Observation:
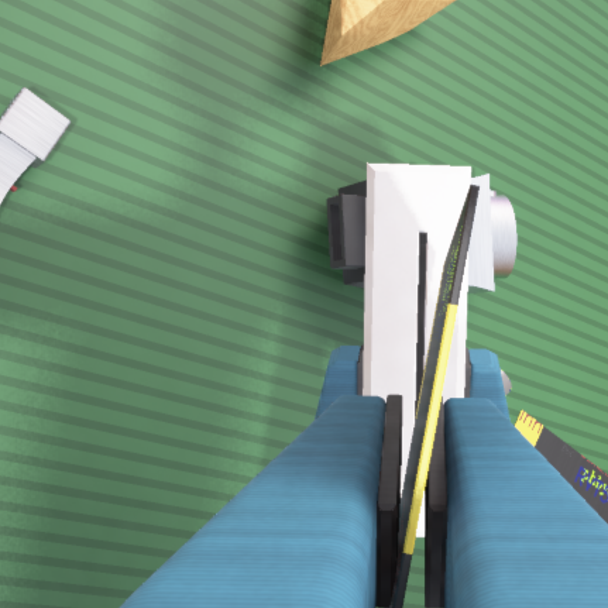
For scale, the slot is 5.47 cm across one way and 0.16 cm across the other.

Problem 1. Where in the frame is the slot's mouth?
[419, 370]

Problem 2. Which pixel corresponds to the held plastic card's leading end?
[419, 409]

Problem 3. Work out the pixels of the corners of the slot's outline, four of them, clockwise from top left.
[419, 235], [427, 235], [420, 502], [412, 502]

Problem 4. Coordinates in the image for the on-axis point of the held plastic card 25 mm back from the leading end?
[419, 421]

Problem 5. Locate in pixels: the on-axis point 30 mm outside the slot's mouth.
[420, 383]

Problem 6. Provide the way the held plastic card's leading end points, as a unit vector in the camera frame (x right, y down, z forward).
[-0.04, -0.06, 1.00]

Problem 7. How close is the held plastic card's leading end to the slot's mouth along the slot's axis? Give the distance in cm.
Can't tell exactly from nearly end-on: about 0.60 to 2.50 cm. A side view would help.

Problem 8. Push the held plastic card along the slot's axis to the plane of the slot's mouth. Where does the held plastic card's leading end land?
[419, 401]

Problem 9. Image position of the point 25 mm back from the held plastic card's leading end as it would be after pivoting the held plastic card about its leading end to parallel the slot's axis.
[419, 427]

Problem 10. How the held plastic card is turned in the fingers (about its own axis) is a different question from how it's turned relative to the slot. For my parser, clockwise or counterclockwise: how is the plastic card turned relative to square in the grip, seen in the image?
clockwise

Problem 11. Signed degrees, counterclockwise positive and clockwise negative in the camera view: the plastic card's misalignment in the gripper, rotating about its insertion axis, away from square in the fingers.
-9°

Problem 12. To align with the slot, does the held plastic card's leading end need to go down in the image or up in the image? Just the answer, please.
up

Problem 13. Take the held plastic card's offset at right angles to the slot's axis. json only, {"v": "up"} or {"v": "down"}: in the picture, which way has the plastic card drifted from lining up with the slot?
{"v": "down"}

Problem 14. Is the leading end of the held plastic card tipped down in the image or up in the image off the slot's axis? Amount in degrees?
2 degrees down

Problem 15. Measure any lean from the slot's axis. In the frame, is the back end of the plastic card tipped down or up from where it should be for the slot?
up

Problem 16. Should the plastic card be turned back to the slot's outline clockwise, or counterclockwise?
counterclockwise

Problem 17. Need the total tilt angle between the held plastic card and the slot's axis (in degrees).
2
